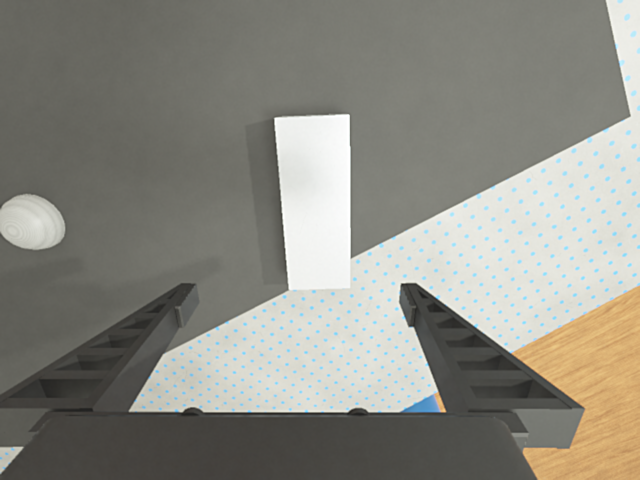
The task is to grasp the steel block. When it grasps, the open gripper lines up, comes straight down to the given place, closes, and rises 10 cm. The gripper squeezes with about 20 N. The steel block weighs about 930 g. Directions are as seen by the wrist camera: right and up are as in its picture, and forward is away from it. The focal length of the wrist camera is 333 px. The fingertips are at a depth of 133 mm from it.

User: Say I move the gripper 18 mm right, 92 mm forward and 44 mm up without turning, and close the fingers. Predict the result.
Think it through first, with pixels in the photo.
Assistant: Open fingertips: [275, 206] and [394, 205]
Their height above the table: 13 mm
Way in: clear.
The fingers overlap it by 11 mm from their tips.
Width at the pads: 42 mm
Once gripped, the pads press on it head-on.
Weight: about 930 g
Center of mass: [316, 206], 1 mm horizontally from the middle of where it's gripped
The pads can hold that.
Answer: It's held firmly, and lifts cleanly.
